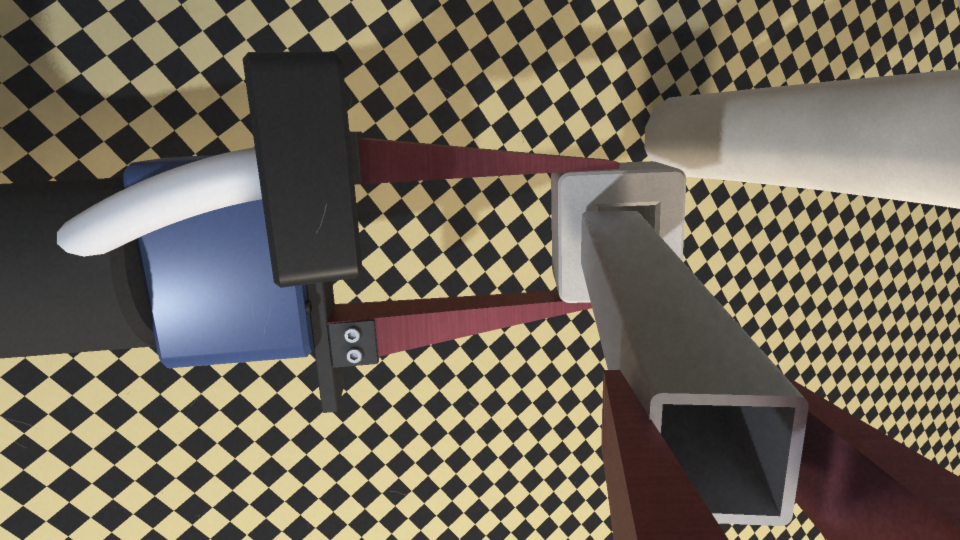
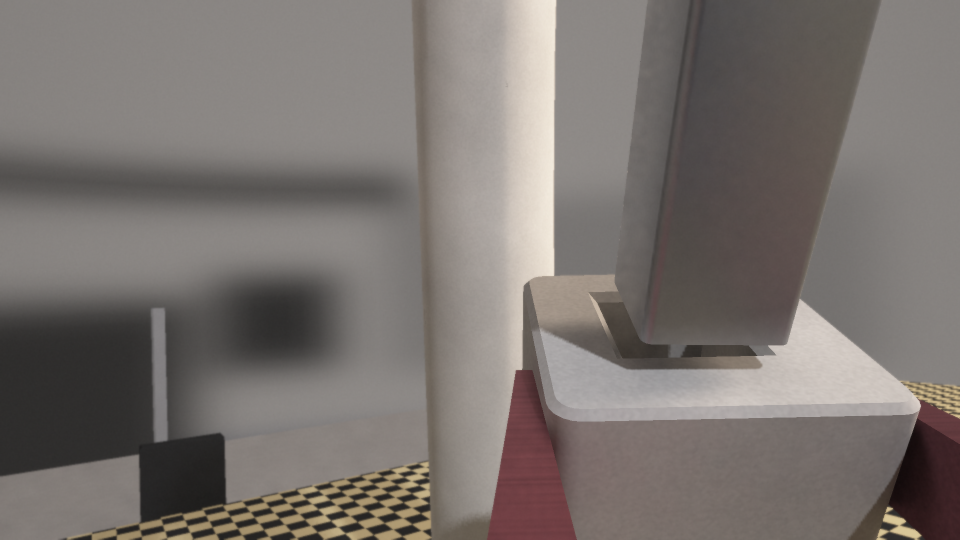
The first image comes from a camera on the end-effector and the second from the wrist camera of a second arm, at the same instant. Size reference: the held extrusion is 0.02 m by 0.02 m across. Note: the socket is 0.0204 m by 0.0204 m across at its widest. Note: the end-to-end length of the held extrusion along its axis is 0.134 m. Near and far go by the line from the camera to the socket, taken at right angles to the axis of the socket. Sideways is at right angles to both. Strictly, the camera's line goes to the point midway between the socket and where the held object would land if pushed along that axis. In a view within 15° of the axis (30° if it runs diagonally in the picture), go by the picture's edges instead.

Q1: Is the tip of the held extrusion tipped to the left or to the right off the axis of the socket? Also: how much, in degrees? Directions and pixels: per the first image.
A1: right, 3°
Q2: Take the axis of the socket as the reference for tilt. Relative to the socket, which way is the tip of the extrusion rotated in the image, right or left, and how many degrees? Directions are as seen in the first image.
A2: Right, 3 degrees
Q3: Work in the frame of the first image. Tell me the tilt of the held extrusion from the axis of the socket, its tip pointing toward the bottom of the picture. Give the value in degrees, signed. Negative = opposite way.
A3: -1
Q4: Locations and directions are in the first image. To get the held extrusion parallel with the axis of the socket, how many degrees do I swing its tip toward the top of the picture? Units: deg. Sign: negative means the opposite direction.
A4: -1
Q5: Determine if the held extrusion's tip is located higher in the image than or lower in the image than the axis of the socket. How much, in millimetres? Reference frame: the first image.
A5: lower, 0.6 mm
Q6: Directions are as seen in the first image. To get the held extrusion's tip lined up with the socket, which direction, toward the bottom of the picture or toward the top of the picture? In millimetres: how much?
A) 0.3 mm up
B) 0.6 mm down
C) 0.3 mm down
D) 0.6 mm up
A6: D
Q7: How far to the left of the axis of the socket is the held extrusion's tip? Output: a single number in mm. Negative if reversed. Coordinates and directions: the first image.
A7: 7.0
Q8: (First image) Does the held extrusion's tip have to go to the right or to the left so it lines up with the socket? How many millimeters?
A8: right, 7.0 mm
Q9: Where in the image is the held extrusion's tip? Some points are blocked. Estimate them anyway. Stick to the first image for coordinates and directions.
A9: (609,239)
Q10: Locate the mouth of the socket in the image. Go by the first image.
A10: (626,234)
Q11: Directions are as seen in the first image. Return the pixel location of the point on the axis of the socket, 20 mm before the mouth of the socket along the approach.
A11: (638,246)
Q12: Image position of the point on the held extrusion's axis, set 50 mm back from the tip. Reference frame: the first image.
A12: (630,280)
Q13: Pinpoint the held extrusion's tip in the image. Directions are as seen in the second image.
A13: (692,308)
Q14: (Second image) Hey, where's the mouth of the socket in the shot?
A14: (671,320)
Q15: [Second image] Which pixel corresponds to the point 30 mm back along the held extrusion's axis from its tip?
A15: (731,101)
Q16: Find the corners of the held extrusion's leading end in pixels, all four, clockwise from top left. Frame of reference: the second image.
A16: (612,278), (734,279), (791,345), (642,344)
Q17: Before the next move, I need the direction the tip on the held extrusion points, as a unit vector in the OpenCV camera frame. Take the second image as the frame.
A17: [0.00, 0.90, 0.44]
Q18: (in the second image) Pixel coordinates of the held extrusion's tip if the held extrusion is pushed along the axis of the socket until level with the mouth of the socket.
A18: (688,341)
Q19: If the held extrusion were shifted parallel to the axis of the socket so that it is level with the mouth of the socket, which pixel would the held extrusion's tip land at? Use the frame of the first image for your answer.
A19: (607,236)
